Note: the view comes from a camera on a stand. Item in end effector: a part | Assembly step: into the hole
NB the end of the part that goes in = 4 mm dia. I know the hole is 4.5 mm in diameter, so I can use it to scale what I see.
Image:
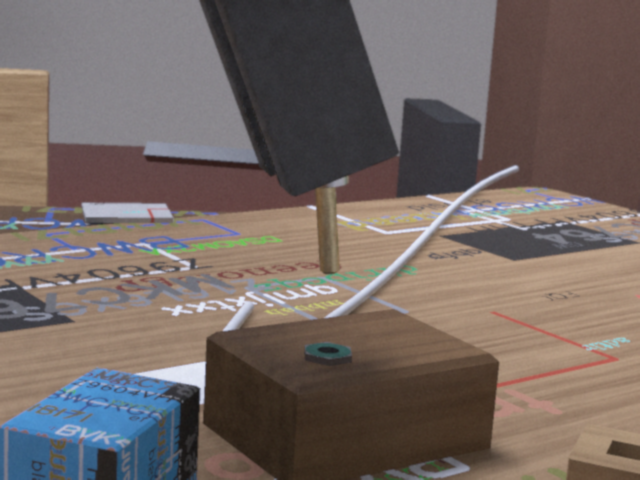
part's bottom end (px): (330, 272)
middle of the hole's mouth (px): (328, 350)
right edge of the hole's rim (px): (339, 351)
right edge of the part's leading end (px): (337, 272)
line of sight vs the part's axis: 75°
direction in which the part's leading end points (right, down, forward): [0.06, 0.97, 0.24]
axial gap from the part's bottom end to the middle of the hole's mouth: 1.7 cm
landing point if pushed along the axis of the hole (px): (324, 353)
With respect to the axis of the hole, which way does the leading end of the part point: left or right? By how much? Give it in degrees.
7° right
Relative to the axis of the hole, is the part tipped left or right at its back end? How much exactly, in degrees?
7° left
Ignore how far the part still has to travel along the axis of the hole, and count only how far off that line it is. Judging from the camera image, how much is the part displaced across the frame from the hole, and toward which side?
1 mm toward the left
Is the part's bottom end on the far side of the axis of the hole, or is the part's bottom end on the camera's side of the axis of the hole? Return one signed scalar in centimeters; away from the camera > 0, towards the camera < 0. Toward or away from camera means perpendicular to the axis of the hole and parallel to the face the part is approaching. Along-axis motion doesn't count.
-0.2
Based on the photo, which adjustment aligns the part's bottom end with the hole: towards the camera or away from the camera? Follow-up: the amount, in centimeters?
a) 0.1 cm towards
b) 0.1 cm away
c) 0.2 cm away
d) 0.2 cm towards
c
